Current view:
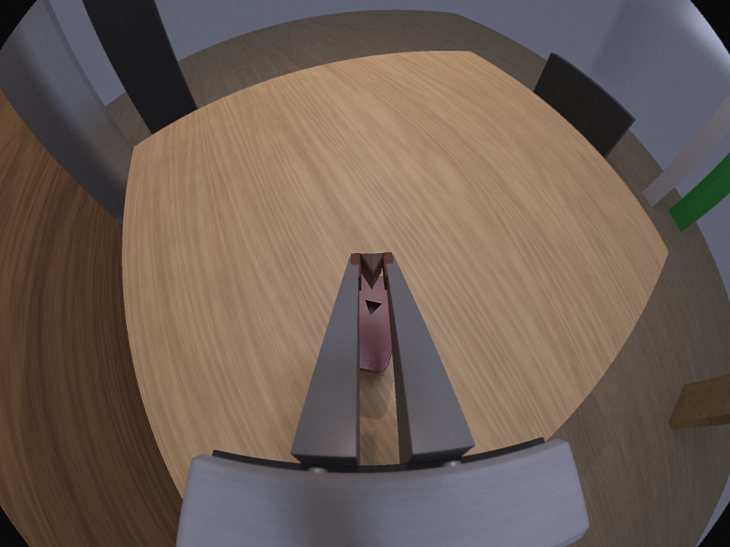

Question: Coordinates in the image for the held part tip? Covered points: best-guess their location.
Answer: (371, 278)
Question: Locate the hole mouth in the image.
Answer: (372, 306)
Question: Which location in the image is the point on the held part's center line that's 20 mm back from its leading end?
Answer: (371, 270)
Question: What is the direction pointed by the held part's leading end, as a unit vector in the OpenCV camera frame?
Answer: [0.02, 0.26, 0.97]
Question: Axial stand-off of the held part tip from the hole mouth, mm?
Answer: Hard to tell at this size: roughly 55 to 80 mm. A closer look would settle it.
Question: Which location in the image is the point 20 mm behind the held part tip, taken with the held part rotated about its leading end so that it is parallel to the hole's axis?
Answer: (372, 266)
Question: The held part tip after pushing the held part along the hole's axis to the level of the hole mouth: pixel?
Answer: (368, 304)
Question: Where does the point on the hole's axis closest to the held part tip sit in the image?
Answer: (377, 280)
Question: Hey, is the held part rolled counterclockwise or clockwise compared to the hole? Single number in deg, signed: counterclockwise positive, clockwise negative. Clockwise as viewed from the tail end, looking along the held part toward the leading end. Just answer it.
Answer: +15
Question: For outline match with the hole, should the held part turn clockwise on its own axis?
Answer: yes
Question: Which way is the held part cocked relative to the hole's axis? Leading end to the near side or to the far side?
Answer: far side
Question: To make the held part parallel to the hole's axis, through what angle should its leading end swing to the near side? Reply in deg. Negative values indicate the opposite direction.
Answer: +7
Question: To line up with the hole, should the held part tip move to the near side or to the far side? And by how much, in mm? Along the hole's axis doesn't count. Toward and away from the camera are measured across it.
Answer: 1 mm to the near side
